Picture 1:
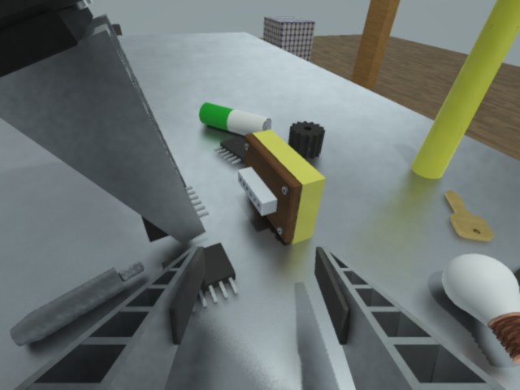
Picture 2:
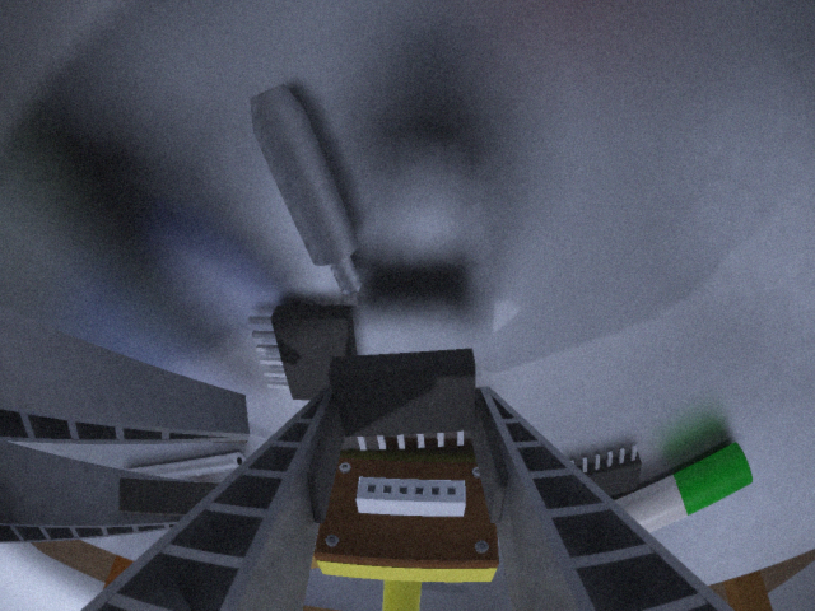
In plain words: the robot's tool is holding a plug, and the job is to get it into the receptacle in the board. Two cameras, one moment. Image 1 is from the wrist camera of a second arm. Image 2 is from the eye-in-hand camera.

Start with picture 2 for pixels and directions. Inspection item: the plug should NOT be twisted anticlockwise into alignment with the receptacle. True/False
True
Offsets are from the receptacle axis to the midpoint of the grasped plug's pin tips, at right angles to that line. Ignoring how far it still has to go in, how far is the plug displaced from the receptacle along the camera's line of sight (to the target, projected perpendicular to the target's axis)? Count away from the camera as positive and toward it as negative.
-3.6 mm
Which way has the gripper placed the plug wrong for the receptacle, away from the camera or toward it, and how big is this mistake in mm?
Toward the camera, 3.6 mm.
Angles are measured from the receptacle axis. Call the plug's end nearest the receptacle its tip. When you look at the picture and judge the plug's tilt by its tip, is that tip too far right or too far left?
The tip is too far right.
